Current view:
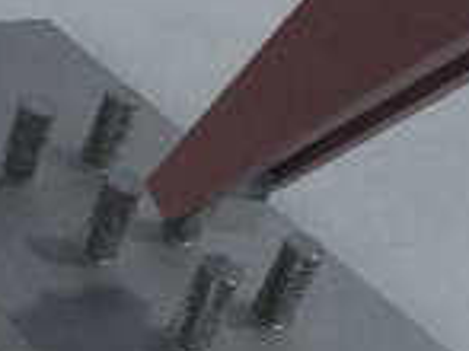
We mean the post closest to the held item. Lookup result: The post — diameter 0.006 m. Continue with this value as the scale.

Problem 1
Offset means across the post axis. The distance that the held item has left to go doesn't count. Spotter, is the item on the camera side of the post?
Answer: No
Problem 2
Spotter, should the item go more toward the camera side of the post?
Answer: Yes
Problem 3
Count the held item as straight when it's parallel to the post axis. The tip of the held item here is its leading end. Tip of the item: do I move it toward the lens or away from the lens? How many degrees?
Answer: Toward the lens, 7°
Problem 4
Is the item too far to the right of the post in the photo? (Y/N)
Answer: N
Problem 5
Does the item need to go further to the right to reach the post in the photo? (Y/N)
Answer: Y
